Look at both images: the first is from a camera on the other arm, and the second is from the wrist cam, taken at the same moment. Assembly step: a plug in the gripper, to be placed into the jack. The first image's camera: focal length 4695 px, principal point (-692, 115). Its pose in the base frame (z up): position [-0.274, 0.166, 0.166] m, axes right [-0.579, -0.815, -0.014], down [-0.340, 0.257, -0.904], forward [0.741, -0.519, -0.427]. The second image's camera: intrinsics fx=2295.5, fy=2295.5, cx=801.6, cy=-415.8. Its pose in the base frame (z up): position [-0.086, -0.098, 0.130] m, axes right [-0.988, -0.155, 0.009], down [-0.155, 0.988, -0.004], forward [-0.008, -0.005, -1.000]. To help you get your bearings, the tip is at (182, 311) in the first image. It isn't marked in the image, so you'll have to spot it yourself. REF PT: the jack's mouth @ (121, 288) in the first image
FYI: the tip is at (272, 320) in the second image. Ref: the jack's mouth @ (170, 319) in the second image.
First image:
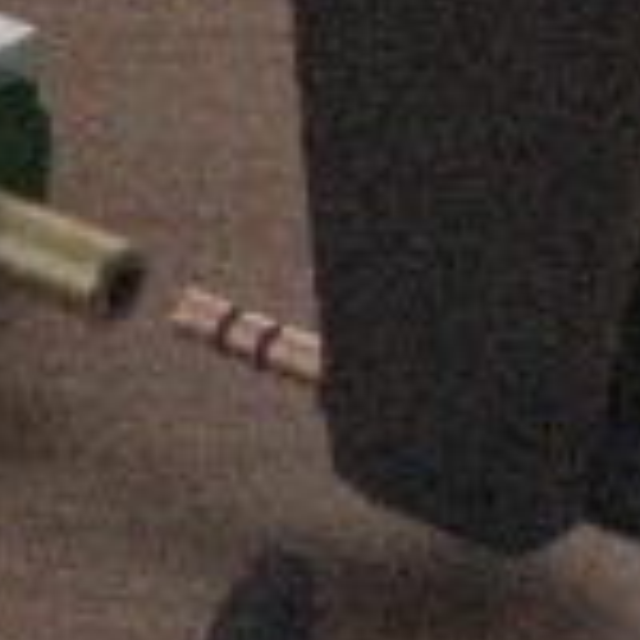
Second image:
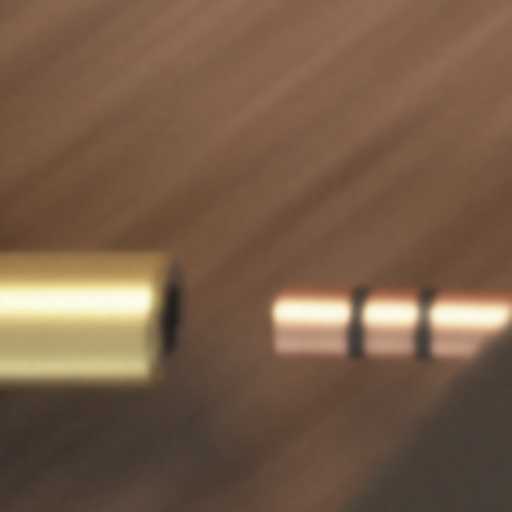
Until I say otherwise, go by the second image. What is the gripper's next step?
It's lined up and straight, so slide it straight in.
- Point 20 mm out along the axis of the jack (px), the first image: (354, 380)
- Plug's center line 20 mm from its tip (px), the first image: (416, 404)
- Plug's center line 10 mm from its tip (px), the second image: (462, 324)
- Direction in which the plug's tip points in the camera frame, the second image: [-1.00, -0.02, 0.01]
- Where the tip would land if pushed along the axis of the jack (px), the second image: (169, 320)
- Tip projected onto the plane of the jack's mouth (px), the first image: (121, 287)
